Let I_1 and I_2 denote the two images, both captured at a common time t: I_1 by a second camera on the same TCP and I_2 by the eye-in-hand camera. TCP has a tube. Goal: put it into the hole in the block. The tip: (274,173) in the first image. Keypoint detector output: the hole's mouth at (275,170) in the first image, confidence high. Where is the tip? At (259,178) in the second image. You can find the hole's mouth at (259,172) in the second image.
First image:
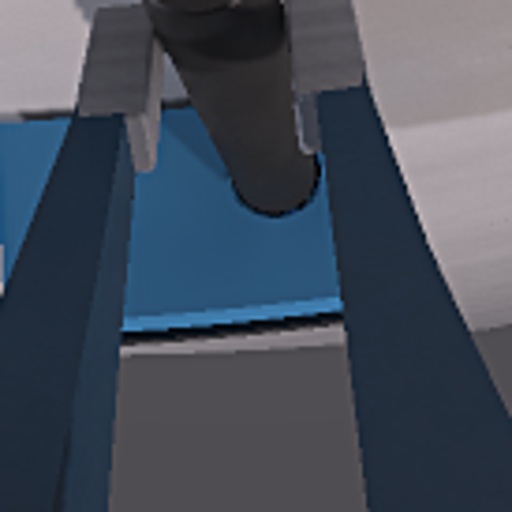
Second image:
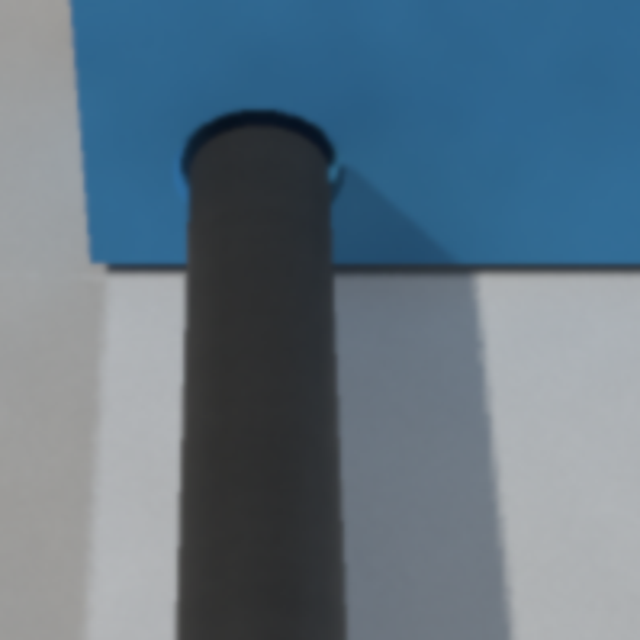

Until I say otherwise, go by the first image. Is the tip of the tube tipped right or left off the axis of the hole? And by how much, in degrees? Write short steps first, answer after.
Tip at (274,173)
50 mm back along its center line: (256,120)
If it were straight, that would be at (257,120)
The difference has a component of 1.5 px left
At about 6.27 px/mm, that's 1.5 / 6.27 = 0.2 mm
Its rear end leans asin(0.2 / 50) = 0° that way
Final answer: 0°

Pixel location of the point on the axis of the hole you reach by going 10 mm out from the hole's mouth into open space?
(272,161)

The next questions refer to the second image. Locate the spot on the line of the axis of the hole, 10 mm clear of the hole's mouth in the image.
(258,236)

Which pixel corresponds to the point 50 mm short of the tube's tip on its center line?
(261,552)

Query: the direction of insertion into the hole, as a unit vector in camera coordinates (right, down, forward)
[0.00, -0.67, 0.74]

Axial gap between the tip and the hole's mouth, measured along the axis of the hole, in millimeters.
1.9 mm

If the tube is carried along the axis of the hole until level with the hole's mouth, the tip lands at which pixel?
(259,166)

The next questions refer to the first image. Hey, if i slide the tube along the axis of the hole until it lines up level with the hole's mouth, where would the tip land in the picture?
(275,175)

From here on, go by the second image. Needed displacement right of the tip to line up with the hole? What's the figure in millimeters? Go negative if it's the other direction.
0.0
